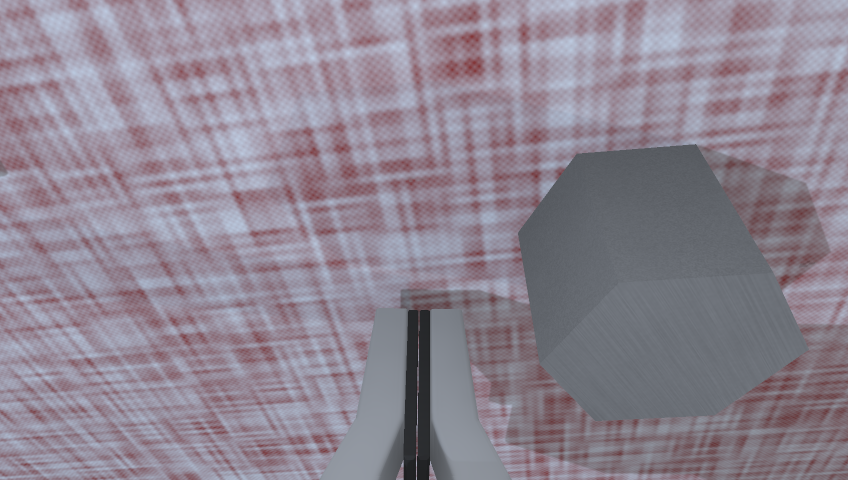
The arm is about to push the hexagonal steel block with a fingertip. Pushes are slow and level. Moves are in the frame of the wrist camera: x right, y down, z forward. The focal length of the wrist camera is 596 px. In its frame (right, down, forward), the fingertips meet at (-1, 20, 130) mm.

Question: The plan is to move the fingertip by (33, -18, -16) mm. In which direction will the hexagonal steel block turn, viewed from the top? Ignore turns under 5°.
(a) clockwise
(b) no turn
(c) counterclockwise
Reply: a

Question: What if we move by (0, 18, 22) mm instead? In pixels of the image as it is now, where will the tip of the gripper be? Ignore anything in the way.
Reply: (419, 390)

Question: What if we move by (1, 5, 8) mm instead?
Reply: (425, 347)

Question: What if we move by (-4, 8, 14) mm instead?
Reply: (402, 357)
